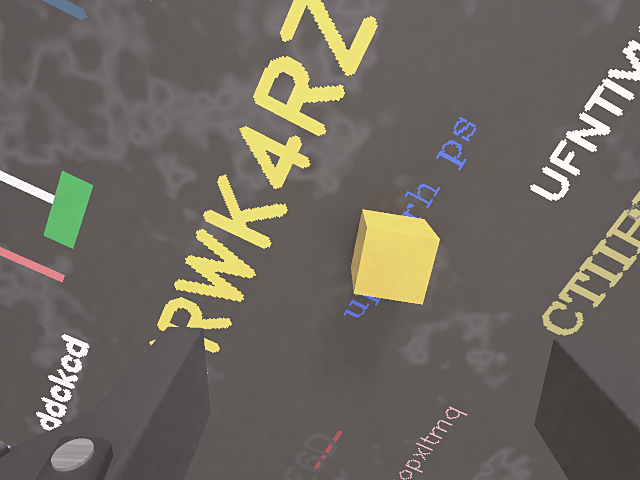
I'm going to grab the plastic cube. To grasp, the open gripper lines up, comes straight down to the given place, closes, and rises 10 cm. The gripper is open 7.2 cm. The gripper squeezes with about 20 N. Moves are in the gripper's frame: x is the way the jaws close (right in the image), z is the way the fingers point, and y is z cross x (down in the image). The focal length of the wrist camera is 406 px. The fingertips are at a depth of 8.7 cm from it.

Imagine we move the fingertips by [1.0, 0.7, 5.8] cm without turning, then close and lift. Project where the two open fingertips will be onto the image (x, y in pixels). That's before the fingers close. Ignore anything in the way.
[285, 289] and [489, 295]

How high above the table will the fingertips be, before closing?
1.5 cm

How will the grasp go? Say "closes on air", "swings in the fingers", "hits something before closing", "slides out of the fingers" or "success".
success

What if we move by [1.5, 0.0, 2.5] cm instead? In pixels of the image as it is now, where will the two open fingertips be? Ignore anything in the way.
[289, 317] and [555, 325]

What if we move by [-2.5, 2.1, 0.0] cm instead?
[106, 443] and [414, 455]
